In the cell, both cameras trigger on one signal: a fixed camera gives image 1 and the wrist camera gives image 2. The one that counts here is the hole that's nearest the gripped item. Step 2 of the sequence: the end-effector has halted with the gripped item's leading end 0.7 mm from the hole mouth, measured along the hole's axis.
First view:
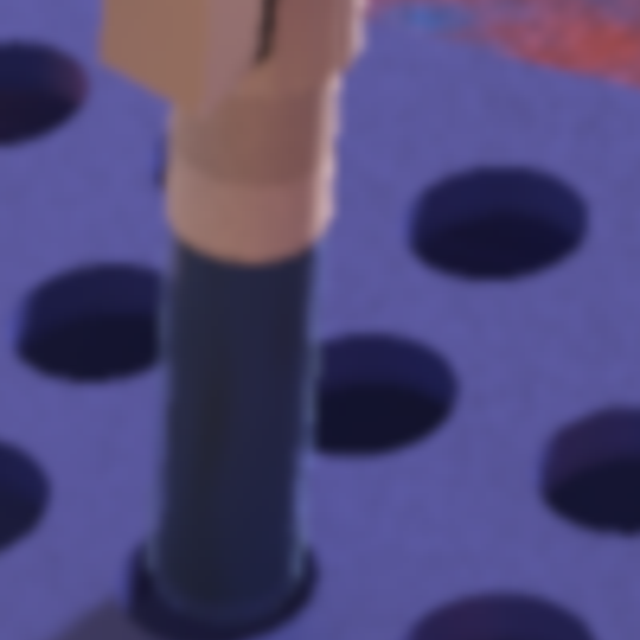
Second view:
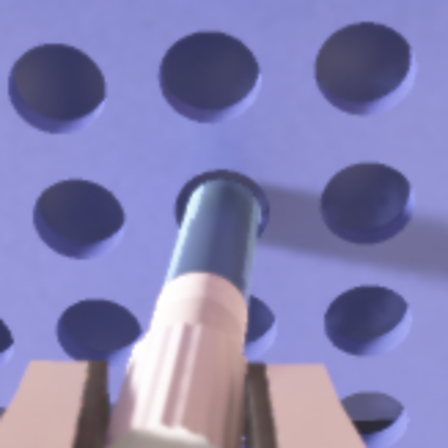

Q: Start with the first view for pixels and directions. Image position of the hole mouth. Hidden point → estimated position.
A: (217, 579)
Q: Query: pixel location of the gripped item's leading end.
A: (223, 576)
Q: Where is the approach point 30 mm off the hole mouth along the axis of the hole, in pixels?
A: (165, 130)
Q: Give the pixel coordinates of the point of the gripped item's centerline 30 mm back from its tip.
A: (252, 132)
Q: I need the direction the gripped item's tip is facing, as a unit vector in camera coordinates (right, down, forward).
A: [-0.05, 0.83, 0.55]
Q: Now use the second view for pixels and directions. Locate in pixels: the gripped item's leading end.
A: (224, 209)
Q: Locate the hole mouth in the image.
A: (222, 211)
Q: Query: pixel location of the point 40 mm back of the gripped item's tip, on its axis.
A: (183, 400)
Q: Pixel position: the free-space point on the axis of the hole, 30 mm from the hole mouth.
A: (213, 375)
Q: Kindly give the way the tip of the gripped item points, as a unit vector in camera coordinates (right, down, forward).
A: [0.11, -0.47, 0.87]
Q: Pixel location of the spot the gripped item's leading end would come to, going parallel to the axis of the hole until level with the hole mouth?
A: (224, 206)
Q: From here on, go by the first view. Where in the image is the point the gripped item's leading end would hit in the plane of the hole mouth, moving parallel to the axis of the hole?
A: (224, 585)
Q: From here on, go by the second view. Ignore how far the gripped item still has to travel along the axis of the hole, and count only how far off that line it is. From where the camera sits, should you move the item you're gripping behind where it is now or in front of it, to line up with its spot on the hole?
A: Behind
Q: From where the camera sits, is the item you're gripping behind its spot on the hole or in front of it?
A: In front
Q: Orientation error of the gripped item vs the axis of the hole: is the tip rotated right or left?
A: Right
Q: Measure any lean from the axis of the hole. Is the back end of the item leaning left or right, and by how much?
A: Left, 4°
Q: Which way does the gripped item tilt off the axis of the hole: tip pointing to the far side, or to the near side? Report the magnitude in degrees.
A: Far side, 7°
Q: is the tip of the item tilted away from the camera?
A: yes
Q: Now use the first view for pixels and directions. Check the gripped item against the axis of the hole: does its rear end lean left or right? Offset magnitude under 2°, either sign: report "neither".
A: Right
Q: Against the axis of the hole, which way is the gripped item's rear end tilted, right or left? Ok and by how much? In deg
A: Right, 8°
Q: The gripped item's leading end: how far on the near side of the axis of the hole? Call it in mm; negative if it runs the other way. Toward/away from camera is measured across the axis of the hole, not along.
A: 1
